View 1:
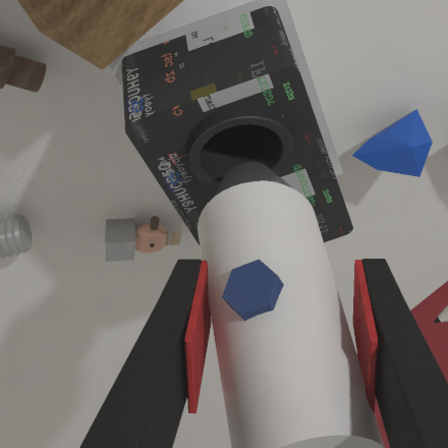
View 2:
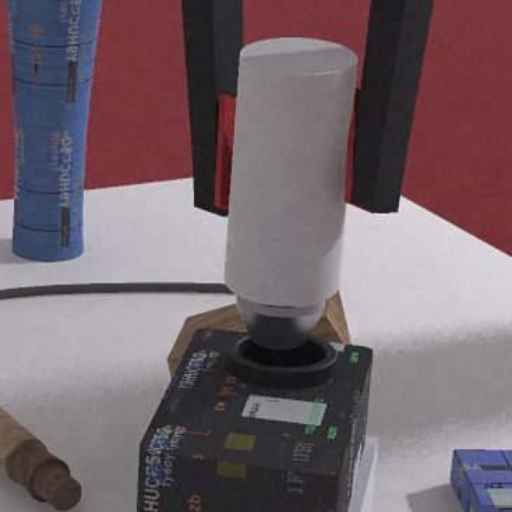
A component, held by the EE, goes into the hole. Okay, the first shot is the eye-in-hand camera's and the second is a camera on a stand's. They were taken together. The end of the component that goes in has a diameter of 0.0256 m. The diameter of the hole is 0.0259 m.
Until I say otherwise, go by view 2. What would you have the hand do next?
Shift the component 1.3 mm to the right and 5.0 mm further from the camera. Then slide it straight in.
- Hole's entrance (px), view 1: [241, 155]
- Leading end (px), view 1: [247, 178]
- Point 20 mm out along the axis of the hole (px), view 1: [253, 206]
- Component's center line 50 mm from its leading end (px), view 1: [280, 325]
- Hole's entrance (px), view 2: [281, 349]
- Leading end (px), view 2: [277, 339]
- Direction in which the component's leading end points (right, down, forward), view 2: [-0.02, 0.92, 0.39]
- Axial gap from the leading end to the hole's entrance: 5.2 mm
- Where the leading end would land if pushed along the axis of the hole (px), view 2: [276, 355]
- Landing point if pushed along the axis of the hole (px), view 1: [244, 166]
